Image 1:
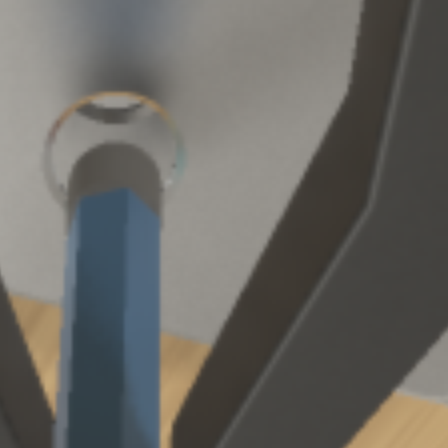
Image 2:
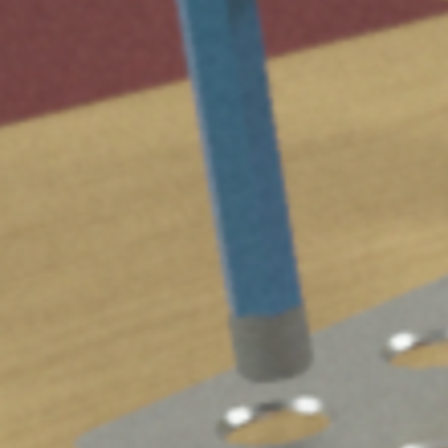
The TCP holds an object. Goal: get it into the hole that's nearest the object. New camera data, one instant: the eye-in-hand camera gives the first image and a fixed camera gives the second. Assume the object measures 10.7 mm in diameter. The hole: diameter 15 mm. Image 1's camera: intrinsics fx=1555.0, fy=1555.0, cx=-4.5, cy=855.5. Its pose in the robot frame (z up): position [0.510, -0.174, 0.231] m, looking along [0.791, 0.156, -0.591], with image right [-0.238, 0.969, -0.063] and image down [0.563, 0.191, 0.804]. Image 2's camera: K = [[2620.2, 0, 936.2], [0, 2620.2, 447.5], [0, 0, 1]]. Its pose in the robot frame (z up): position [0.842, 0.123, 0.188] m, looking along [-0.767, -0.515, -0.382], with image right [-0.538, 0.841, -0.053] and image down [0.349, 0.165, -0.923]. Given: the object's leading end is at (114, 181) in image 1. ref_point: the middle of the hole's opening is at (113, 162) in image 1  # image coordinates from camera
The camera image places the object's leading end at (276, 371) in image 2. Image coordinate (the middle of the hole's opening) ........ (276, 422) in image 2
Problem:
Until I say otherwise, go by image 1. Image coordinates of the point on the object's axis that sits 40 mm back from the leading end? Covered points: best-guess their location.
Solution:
(107, 400)
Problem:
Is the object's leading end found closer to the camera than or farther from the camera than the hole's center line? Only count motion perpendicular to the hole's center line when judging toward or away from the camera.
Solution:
closer
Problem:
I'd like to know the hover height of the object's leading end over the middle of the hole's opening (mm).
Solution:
7.1 mm
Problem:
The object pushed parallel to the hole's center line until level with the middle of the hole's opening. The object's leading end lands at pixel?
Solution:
(115, 149)
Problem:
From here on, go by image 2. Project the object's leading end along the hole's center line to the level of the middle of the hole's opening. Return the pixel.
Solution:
(283, 417)
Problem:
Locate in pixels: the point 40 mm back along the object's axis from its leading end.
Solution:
(232, 94)
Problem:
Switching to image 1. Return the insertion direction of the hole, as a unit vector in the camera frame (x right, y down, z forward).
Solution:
[0.06, -0.80, 0.59]
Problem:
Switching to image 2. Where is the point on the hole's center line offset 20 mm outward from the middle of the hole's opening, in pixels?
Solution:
(254, 288)
